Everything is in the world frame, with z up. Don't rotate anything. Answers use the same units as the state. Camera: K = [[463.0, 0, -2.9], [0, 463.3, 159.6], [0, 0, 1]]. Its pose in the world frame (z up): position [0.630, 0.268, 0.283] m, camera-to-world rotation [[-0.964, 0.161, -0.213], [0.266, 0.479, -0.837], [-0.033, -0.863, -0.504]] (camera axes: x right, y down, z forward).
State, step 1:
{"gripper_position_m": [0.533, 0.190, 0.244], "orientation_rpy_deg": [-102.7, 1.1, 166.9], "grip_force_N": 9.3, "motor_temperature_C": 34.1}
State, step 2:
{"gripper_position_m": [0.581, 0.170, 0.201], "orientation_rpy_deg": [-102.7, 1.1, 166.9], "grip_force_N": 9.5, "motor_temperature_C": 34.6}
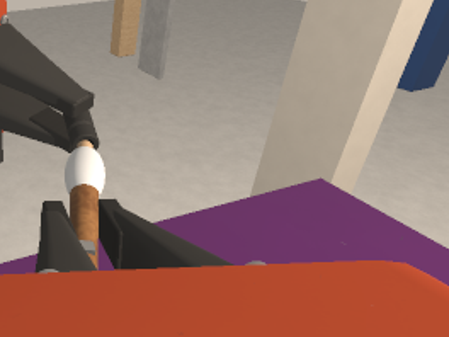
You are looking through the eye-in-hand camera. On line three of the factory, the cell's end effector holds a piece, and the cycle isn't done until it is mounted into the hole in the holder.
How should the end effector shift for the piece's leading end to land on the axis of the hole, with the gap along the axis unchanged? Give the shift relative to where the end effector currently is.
[-0.001, 0.000, -0.003]
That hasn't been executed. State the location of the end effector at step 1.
[0.533, 0.190, 0.244]
